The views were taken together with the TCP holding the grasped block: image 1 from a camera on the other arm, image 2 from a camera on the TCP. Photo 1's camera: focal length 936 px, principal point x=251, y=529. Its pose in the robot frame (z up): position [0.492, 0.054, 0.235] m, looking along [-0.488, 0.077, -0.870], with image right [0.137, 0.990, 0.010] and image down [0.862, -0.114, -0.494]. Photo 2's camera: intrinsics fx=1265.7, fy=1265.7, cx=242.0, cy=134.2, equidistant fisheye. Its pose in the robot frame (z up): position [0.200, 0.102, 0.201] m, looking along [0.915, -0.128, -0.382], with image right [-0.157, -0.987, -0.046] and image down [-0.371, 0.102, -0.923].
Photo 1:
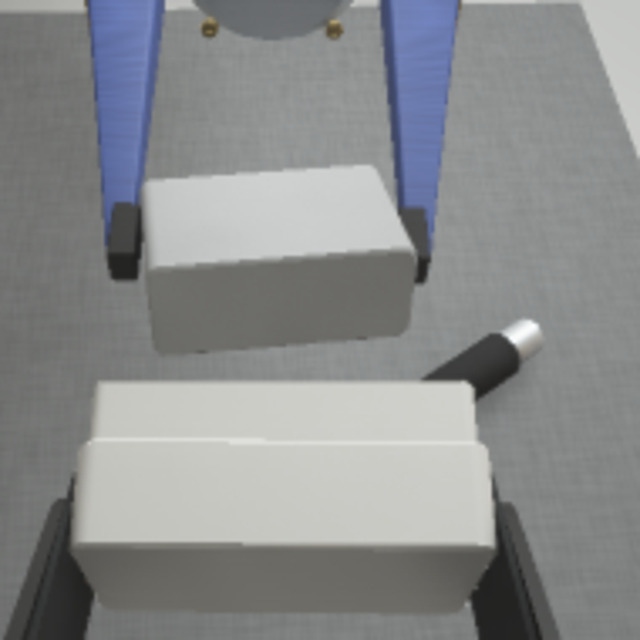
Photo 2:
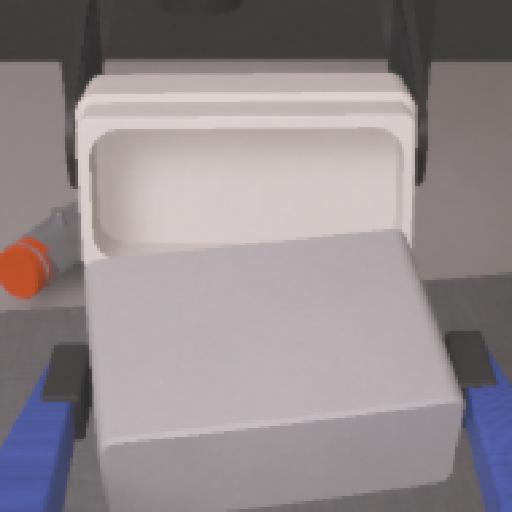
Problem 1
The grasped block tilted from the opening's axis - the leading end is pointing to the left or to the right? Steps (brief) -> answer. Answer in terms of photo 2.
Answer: Leading end at x=246, y=287
30 mm back along its center line: x=278, y=434
If it were straight, that would be at x=247, y=371
The difference has a component of 31.7 px to the right
At about 7.32 px/mm, that's 31.7 / 7.32 = 4.3 mm
Its rear end leans asin(4.3 / 30) = 8° that way, so its leading end points to the left
Answer: left
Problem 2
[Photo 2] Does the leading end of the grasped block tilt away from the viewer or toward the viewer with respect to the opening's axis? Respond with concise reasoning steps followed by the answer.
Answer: If it were straight, the grasped block would be seen about 22° from end-on
It's seen about 45° from end-on
Its rear end leans 45 - 22 = 23° away from the viewer, so its leading end points toward the viewer
Answer: toward
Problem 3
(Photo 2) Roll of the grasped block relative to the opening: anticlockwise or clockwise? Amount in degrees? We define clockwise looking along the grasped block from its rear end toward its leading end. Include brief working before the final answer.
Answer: Across its leading end, its midline runs from x=91, y=303 to x=398, y=270
Matched to the opening, that would run from x=91, y=300 to x=398, y=273
So it's rolled about 1° anticlockwise
Answer: anticlockwise, 1 degree
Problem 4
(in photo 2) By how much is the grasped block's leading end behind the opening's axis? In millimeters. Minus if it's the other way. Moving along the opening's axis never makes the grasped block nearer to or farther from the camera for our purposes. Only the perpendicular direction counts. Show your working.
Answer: Photo 2: leading end at x=246, y=287, opening at x=246, y=195
Photo 1: leading end at x=283, y=305, opening at x=282, y=425
Let g be the gap along the axis, d the offset away from photo 2's camera, and s the offset to the right in photo 2
s ≈ 0.0 mm
In photo 2 it looks 14.3 mm out along the axis: 0.31 g + 0.95 d = 14.3
In photo 1 it looks 22.3 mm out along the axis: 0.88 g - 0.48 d = 22.3
Solving: g = 28.5 mm, d = 5.8 mm
Answer: 5.8
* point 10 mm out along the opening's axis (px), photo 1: x=282, y=374
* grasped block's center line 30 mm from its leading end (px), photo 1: x=263, y=227
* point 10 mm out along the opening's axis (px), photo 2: x=246, y=214
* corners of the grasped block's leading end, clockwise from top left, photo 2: x=86, y=260, x=402, y=227, x=394, y=309, x=96, y=342
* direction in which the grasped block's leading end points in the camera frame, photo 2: [-0.14, -0.60, 0.79]
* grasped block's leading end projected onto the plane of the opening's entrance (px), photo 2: x=246, y=226
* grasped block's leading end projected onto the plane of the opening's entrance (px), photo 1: x=282, y=441
